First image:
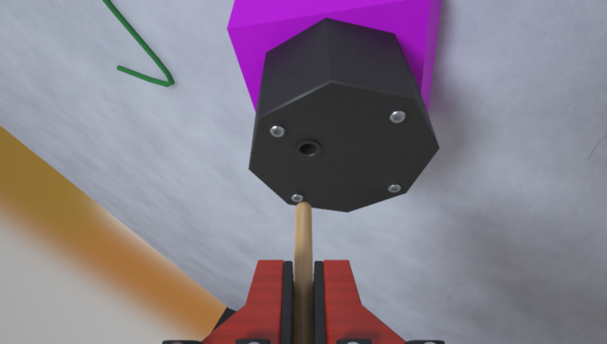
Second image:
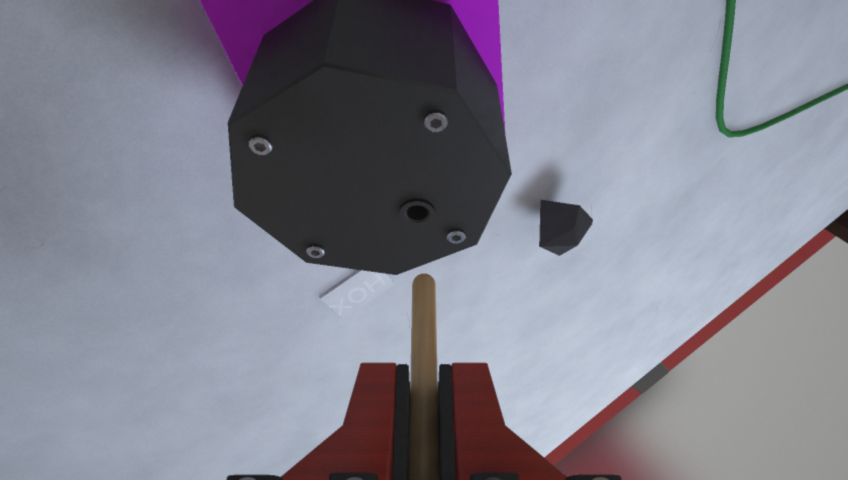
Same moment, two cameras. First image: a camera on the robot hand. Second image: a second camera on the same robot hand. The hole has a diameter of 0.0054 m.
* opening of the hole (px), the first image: [308, 150]
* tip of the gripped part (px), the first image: [303, 203]
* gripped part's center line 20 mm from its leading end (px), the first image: [303, 262]
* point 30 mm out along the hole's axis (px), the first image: [309, 225]
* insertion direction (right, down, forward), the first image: [0.00, -0.76, 0.65]
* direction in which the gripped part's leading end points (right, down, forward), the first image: [0.00, -0.76, 0.65]
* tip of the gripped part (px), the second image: [424, 275]
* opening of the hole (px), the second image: [417, 214]
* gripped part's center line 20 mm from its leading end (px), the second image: [424, 359]
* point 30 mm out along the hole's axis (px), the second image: [416, 318]
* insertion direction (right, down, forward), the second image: [0.00, -0.76, 0.65]
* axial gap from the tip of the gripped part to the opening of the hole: 20.6 mm
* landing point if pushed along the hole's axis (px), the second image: [424, 207]
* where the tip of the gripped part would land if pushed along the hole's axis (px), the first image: [303, 154]

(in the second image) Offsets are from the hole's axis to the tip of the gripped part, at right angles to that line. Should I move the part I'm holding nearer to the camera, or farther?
I should move it farther.

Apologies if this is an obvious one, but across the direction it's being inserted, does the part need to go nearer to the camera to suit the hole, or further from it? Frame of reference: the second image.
further
